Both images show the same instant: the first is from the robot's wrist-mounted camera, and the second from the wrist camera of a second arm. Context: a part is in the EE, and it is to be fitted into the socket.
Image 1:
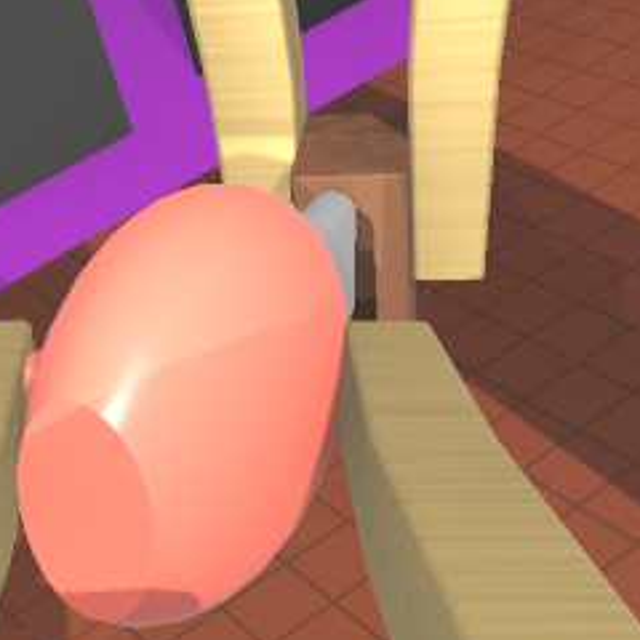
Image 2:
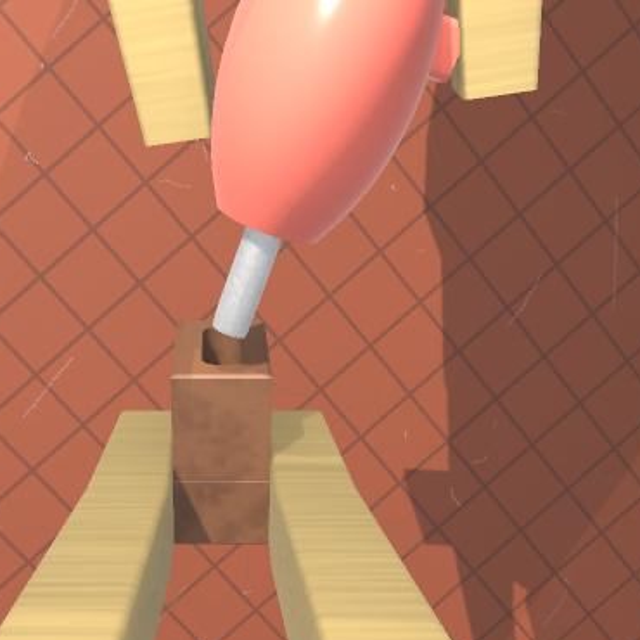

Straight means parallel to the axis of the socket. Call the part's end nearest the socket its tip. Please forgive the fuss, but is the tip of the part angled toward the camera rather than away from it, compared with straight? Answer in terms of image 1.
Yes

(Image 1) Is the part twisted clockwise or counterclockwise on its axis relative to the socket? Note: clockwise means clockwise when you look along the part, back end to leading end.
clockwise

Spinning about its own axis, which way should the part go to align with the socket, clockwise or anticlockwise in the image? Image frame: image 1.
It should go anticlockwise.

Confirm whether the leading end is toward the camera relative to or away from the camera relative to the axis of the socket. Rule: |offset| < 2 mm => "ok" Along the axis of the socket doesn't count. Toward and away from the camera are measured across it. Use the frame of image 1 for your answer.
toward

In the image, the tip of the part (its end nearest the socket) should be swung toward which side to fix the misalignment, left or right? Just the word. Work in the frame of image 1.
left

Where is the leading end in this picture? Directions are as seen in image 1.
x=336, y=255

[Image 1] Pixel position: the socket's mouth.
x=352, y=278

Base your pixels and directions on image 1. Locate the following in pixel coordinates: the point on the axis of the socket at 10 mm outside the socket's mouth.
x=346, y=314

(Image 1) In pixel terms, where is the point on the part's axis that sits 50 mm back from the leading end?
x=100, y=499

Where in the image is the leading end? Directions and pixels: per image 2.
x=230, y=321

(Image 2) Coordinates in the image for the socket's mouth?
x=221, y=344

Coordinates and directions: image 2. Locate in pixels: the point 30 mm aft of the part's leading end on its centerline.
x=315, y=89

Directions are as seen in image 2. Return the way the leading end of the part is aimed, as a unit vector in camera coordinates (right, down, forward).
[-0.33, 0.89, 0.32]

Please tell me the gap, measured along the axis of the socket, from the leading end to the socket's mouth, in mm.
4.6 mm

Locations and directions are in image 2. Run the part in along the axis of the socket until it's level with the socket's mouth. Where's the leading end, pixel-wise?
x=230, y=356

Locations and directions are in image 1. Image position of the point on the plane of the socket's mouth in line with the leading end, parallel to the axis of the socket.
x=339, y=240
